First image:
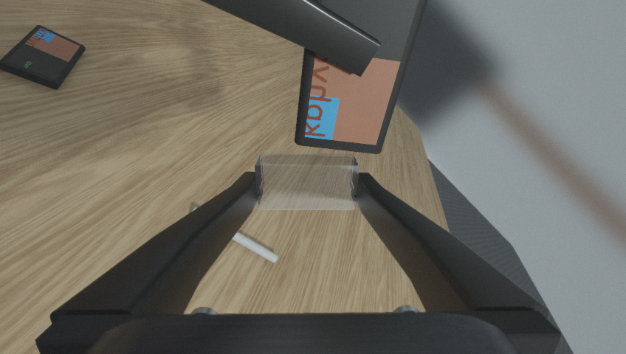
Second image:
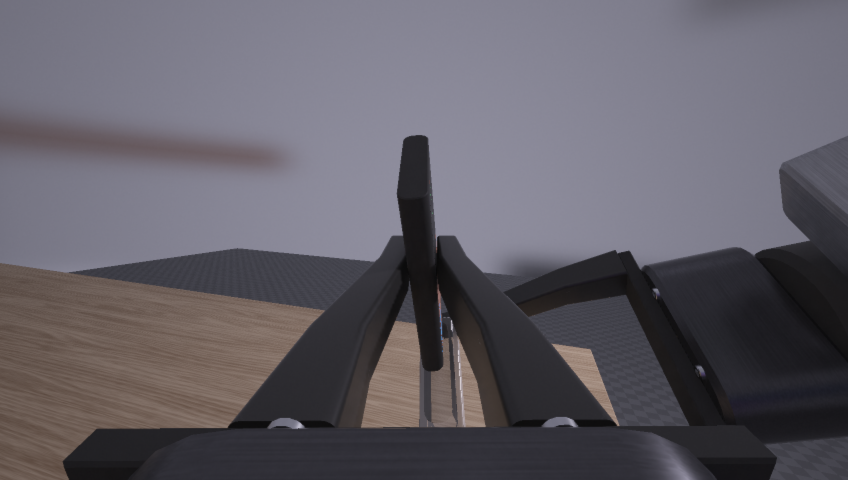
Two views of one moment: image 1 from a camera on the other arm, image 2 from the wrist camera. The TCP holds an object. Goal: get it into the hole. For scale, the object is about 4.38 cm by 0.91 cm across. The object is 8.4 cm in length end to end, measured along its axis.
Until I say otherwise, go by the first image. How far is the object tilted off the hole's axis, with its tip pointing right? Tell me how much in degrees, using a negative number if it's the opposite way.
-7
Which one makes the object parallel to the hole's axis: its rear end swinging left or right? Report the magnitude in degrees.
7 degrees left
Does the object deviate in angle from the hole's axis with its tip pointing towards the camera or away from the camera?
away
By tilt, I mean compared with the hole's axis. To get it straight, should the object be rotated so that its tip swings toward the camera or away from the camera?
Toward the camera
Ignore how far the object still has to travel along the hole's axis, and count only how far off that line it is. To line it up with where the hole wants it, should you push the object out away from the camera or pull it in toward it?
Pull in
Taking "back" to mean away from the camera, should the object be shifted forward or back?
forward
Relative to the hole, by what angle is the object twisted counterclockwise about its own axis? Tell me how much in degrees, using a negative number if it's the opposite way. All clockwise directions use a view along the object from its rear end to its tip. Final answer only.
1
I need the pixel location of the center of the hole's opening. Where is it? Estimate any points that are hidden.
[307, 159]
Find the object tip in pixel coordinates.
[337, 145]
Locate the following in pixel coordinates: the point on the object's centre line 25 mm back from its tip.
[348, 96]
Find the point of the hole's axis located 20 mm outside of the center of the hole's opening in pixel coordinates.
[307, 120]
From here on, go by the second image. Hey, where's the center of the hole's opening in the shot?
[437, 367]
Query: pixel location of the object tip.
[432, 328]
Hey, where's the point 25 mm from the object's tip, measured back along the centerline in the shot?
[428, 291]
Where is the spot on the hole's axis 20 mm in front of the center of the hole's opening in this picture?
[427, 345]
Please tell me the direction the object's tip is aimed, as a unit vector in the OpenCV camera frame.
[0.08, 0.79, 0.61]
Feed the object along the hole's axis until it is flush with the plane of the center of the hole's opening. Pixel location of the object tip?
[435, 336]
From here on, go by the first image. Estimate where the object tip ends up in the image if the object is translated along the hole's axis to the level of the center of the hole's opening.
[337, 159]
